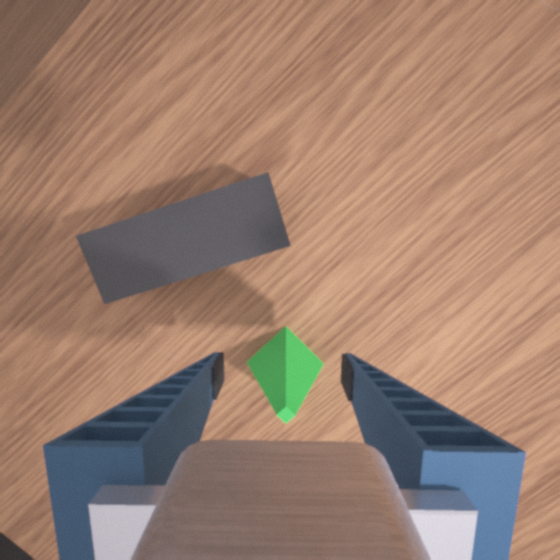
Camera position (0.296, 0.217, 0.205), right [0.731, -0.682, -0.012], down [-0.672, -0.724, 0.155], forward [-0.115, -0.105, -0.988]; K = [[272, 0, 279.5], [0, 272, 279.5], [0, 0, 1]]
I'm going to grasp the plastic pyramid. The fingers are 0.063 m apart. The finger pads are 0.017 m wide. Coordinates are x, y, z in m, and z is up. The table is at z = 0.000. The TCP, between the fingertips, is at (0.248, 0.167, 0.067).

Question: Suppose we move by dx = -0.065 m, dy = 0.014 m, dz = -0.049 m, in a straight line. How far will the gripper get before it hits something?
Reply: About 0.035 m

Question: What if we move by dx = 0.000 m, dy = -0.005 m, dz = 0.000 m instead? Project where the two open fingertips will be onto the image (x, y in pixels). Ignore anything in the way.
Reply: (230, 371) and (346, 373)

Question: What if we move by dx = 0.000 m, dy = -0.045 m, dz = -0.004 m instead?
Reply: (280, 416) and (390, 418)

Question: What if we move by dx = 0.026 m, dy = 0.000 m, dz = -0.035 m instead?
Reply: (263, 315) and (359, 316)

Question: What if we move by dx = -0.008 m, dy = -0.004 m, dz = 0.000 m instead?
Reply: (218, 380) and (334, 381)

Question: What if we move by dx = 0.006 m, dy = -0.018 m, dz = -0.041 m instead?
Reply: (260, 351) and (351, 351)

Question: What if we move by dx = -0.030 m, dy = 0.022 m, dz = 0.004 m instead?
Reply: (153, 378) and (271, 379)

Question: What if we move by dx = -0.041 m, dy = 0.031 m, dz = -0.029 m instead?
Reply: (156, 352) and (252, 353)

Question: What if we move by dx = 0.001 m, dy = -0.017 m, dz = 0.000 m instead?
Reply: (247, 386) and (362, 387)
